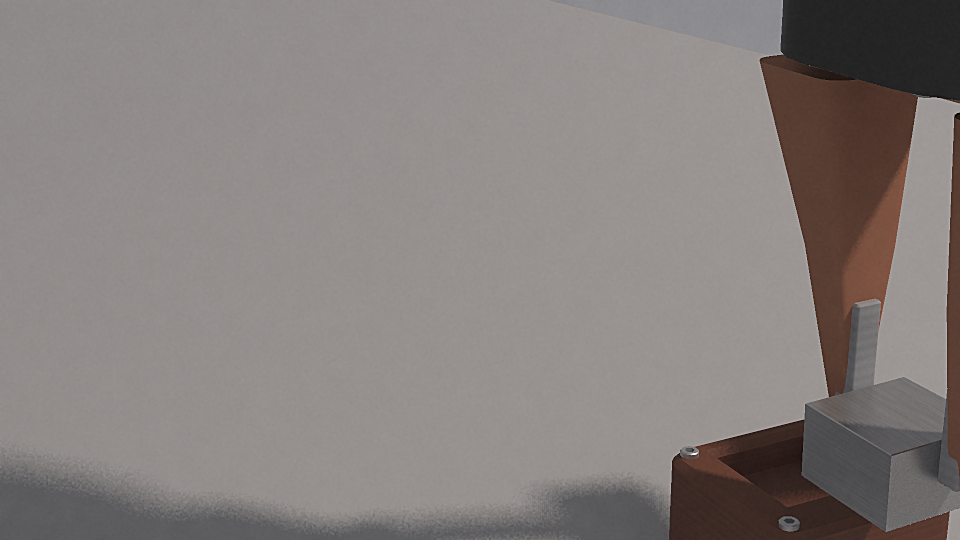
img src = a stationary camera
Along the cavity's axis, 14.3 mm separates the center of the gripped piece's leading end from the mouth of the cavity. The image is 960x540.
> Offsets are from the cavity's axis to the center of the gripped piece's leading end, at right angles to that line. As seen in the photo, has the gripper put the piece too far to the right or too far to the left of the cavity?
It has put it too far to the right.

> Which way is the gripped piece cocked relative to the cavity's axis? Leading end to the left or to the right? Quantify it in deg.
1° right

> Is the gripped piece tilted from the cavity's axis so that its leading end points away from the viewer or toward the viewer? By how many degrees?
1° away

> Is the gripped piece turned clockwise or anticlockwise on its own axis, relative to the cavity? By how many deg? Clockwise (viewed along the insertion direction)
1° clockwise

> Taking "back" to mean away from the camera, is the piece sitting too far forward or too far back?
too far forward

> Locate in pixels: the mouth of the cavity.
[799, 463]

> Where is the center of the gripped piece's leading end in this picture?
[892, 488]

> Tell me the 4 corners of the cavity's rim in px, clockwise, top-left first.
[716, 451], [808, 428], [885, 475], [788, 502]

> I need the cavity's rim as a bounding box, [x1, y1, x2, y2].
[716, 428, 885, 502]

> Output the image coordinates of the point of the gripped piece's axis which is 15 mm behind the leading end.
[896, 432]

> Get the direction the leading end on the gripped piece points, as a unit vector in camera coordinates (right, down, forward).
[0.03, 0.94, 0.35]

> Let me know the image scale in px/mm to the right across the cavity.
3.8

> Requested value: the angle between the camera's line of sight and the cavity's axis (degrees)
63

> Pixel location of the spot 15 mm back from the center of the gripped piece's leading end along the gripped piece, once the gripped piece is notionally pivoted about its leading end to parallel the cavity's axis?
[898, 432]

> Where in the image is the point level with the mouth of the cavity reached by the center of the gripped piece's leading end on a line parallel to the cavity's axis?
[887, 539]

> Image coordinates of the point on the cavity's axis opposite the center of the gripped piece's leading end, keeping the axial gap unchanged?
[802, 416]
